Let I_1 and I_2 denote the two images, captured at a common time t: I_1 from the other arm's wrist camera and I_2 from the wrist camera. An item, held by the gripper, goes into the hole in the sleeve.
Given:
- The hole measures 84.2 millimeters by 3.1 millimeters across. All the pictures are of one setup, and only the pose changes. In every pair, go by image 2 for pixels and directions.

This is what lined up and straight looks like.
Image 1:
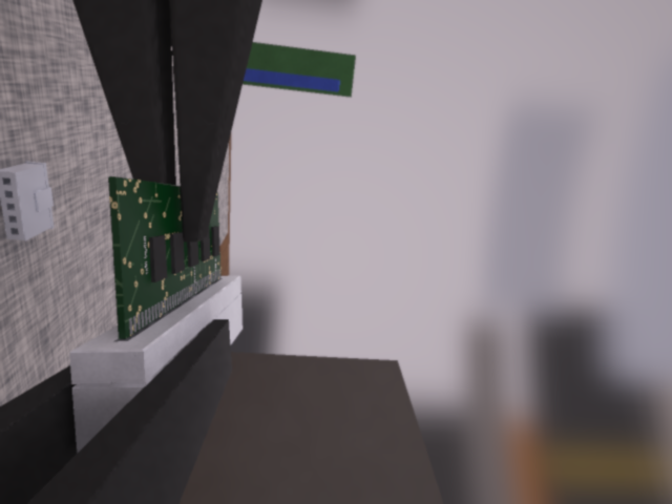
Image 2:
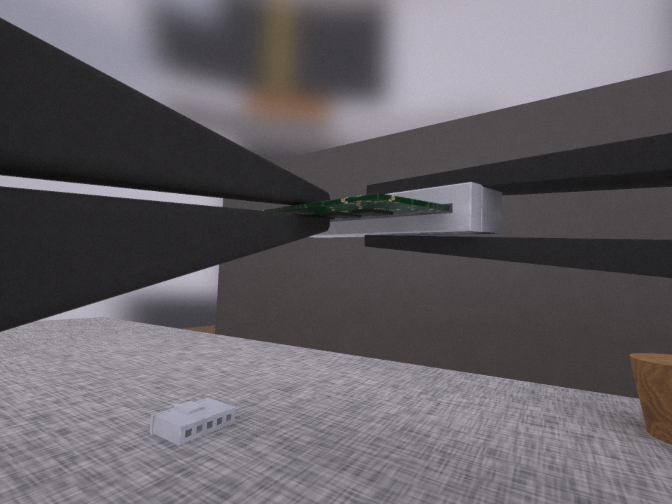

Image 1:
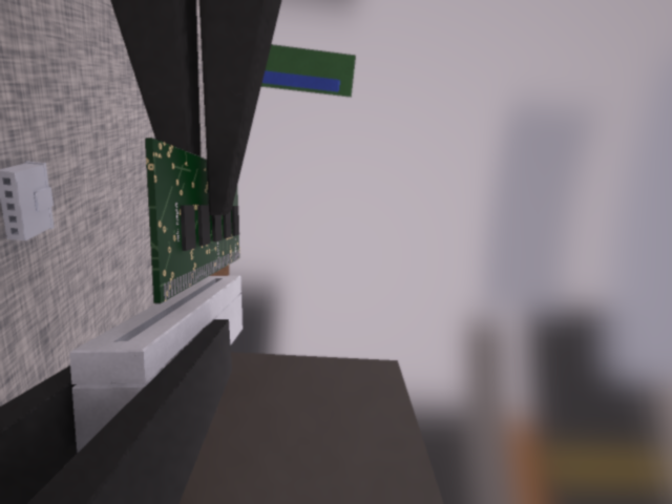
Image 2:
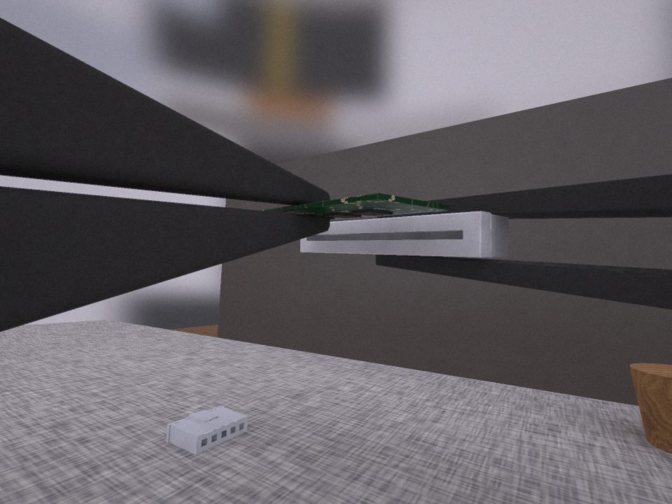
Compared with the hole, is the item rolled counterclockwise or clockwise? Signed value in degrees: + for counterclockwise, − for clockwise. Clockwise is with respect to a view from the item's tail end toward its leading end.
0
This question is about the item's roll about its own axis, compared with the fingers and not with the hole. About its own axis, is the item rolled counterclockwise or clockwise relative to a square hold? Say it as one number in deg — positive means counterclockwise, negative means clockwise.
0
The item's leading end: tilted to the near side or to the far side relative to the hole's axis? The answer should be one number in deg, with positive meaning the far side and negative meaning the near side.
0
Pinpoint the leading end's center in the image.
(355, 216)
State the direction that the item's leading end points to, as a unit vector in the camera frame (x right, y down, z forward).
[0.73, 0.00, 0.68]

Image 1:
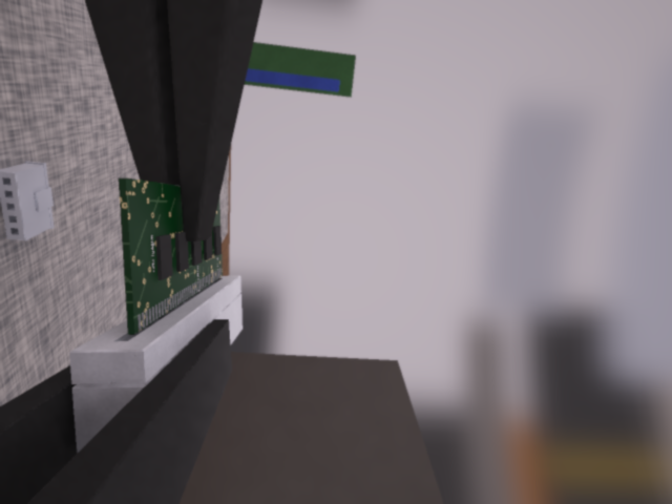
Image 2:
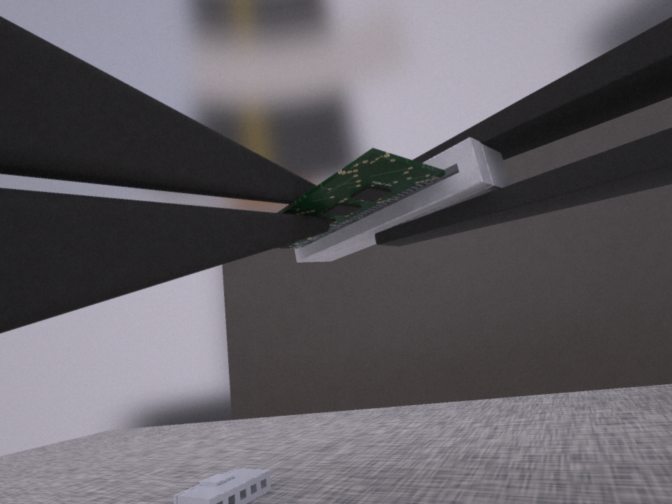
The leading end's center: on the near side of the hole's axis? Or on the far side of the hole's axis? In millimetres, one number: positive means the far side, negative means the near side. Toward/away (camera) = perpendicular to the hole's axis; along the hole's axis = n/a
3
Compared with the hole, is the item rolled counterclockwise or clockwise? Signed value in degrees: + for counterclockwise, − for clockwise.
0
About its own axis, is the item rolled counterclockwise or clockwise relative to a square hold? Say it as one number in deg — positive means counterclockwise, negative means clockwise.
17
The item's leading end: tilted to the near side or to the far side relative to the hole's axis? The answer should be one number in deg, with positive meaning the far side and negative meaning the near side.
0
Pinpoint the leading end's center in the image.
(355, 217)
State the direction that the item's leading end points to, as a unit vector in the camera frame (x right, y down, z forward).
[0.73, 0.00, 0.68]
